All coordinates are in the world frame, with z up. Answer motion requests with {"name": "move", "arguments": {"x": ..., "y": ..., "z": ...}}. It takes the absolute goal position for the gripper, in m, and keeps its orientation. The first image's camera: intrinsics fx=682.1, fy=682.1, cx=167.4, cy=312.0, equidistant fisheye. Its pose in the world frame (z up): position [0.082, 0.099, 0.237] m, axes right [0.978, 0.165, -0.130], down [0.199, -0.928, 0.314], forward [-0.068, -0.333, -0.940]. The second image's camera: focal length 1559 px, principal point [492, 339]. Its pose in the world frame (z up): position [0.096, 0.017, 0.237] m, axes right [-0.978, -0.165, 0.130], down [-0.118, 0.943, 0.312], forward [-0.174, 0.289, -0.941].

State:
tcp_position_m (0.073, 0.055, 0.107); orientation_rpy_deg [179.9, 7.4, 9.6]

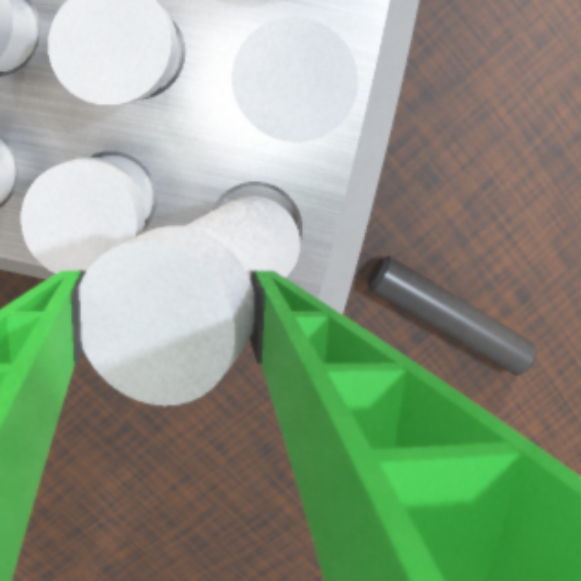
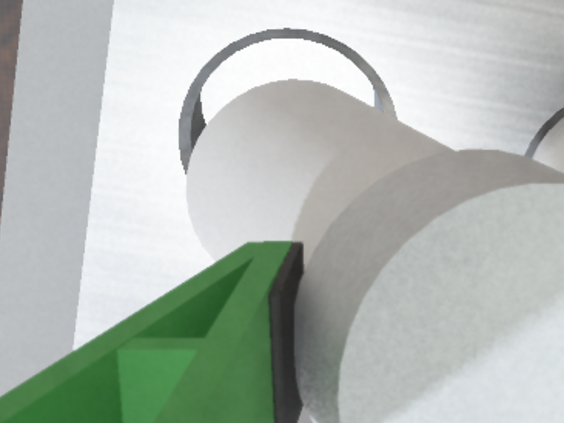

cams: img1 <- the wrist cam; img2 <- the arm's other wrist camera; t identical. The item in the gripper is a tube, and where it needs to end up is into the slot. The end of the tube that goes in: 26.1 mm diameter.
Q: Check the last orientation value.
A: [179.9, 7.4, 9.6]
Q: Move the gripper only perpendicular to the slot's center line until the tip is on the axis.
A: {"name": "move", "arguments": {"x": 0.073, "y": 0.054, "z": 0.107}}
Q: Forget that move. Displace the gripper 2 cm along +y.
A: {"name": "move", "arguments": {"x": 0.073, "y": 0.075, "z": 0.107}}
